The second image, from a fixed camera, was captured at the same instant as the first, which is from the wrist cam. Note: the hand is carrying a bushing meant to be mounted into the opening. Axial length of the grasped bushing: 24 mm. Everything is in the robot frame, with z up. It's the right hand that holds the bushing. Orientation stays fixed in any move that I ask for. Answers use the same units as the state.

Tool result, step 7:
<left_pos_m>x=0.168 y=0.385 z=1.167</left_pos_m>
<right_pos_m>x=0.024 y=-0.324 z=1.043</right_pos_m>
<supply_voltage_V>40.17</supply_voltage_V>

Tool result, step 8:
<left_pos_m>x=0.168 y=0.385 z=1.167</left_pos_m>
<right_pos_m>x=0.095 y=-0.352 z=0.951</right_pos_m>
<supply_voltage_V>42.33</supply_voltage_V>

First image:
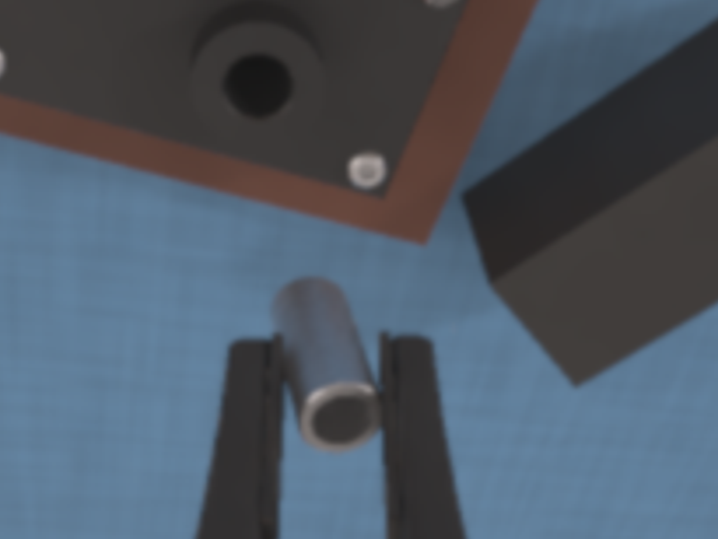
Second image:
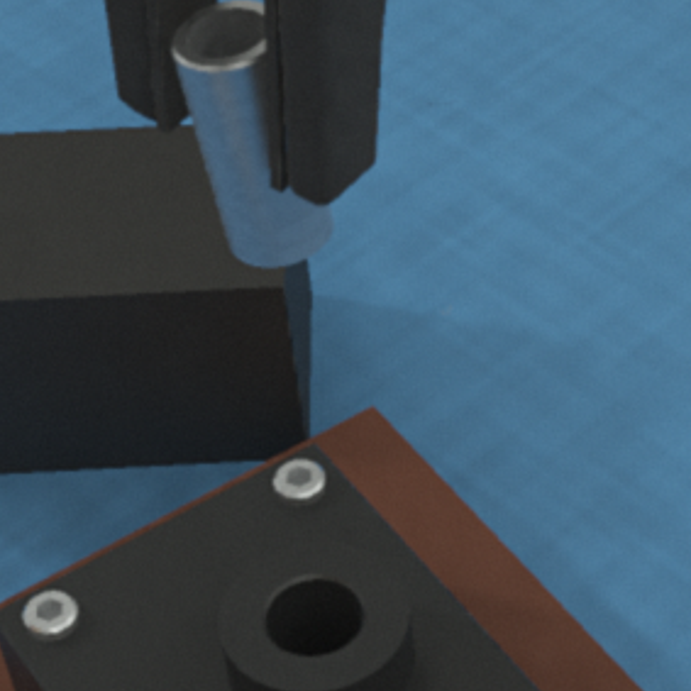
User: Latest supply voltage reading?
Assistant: 42.33 V
